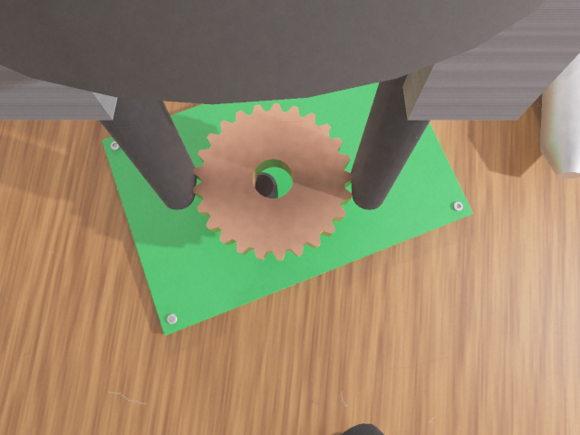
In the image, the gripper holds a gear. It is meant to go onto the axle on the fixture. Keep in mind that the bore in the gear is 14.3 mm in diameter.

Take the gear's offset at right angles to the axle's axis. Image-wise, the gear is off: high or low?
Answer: Low
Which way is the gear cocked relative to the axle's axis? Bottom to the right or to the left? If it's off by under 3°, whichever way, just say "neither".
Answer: neither
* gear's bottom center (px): (274, 185)
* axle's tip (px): (261, 186)
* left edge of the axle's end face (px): (249, 186)
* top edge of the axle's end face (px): (261, 174)
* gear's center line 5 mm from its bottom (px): (273, 182)
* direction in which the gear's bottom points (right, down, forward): [0.00, 0.16, 0.99]
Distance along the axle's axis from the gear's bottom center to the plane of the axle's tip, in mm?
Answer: Unclear from nearly end-on: probably 6 to 22 mm. A look from the side would help.
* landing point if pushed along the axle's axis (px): (275, 191)
